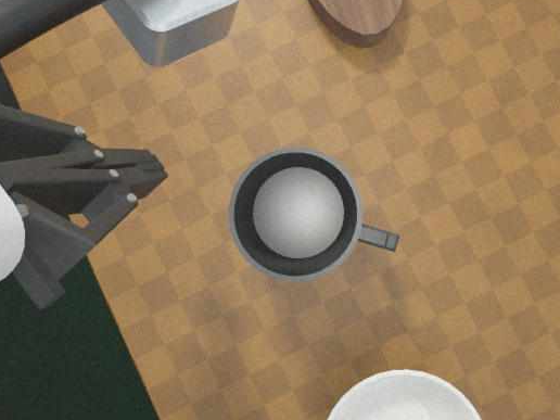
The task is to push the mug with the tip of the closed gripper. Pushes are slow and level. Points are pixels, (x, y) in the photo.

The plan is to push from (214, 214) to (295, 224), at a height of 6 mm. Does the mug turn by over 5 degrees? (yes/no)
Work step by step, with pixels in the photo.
In the photo, it goes mostly right.
The center of mass is at (305, 215).
The push's line passes below the center of mass.
Pushing right, below the center of mass, turns it counterclockwise.
Answer: yes
